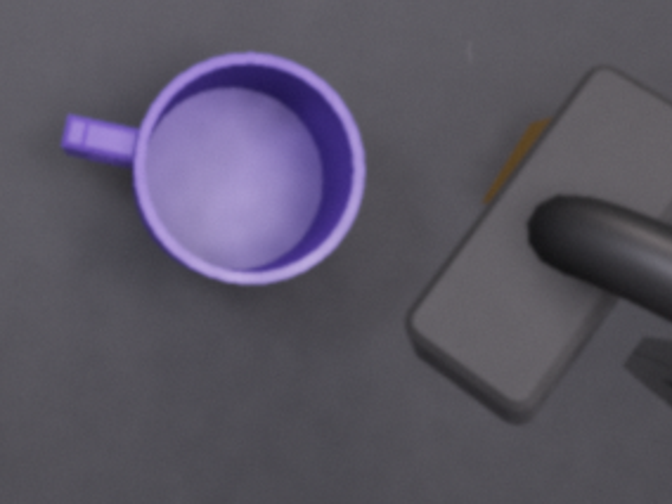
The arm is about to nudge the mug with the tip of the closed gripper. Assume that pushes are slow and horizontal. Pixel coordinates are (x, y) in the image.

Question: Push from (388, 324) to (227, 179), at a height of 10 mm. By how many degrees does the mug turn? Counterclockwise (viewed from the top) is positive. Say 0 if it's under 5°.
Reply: 0
